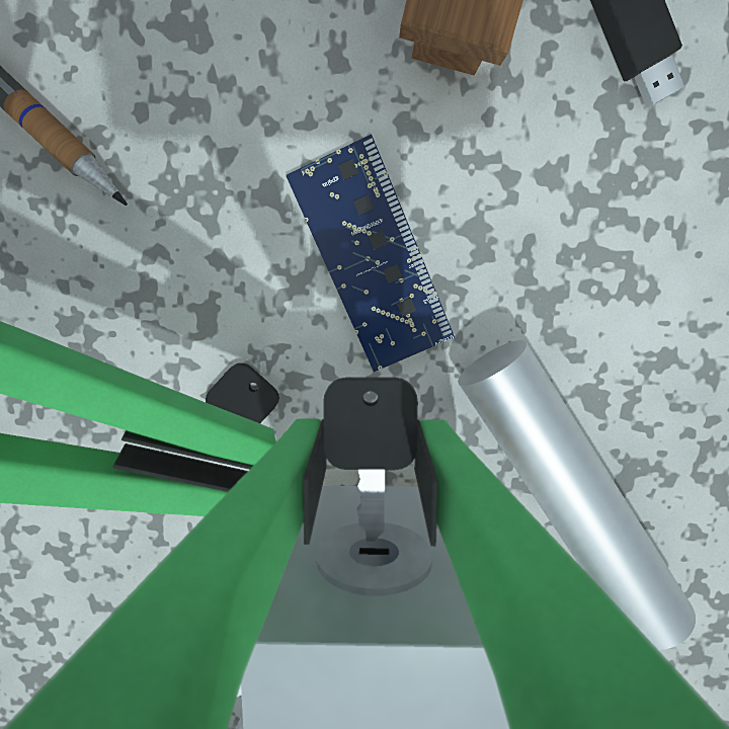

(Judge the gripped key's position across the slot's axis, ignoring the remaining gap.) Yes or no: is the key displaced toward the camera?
No
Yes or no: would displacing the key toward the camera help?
Yes
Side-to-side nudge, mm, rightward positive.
1 mm
